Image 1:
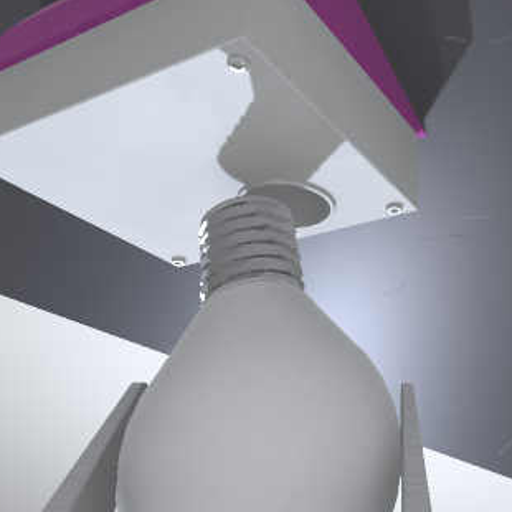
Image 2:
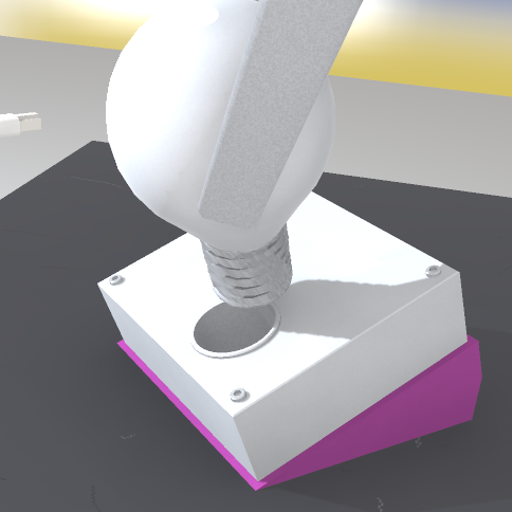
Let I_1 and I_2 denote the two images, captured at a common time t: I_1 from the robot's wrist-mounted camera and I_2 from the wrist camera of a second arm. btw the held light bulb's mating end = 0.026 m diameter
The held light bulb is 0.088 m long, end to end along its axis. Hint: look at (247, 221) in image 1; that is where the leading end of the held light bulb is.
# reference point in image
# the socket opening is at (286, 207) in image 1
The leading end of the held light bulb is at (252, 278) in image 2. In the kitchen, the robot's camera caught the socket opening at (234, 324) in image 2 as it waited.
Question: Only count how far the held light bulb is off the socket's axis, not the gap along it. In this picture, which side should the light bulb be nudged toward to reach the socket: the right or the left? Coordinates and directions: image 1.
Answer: It should be nudged toward the right.

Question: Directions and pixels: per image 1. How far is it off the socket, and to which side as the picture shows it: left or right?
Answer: 10.1 mm to the left
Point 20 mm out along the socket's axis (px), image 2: (216, 272)
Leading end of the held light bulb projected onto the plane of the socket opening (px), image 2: (259, 301)
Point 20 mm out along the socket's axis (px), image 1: (277, 271)

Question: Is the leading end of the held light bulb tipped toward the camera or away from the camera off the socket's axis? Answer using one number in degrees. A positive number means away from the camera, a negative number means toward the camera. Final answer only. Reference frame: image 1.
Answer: 9

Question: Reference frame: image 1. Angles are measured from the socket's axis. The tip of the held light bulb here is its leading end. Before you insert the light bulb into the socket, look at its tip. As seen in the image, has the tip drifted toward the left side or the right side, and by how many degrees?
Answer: The left side, 12 degrees

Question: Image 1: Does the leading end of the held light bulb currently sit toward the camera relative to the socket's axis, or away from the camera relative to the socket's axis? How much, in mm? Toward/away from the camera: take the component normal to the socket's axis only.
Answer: 6.7 mm toward

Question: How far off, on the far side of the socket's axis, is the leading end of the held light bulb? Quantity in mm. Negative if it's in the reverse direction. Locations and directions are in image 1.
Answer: -6.7
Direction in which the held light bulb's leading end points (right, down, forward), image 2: [0.12, 0.55, 0.83]
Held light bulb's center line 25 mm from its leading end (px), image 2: (240, 219)
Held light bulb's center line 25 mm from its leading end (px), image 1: (254, 304)
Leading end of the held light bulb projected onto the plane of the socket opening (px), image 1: (252, 192)

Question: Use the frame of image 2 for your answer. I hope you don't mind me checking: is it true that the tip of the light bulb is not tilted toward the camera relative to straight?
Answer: Yes

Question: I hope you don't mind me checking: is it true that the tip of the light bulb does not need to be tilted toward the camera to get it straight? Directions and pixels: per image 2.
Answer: No
